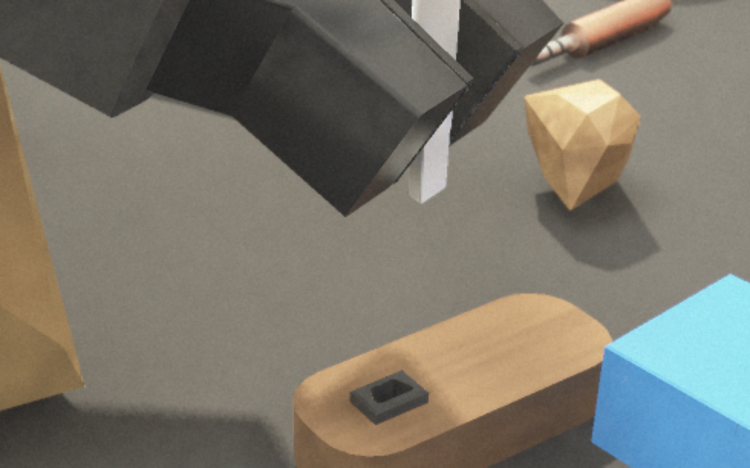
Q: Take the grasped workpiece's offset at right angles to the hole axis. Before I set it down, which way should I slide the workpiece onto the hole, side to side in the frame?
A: Left
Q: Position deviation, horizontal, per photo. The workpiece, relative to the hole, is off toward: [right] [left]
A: Right
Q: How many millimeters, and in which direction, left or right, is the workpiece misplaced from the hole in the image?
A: 4 mm, right
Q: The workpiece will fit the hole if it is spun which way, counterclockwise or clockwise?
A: clockwise
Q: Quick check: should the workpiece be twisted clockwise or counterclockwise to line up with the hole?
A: clockwise
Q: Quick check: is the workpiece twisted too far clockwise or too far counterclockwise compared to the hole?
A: counterclockwise
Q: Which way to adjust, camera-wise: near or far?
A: Far.
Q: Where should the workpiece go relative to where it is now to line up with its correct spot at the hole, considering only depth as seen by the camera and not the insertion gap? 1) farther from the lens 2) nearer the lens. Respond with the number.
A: 1
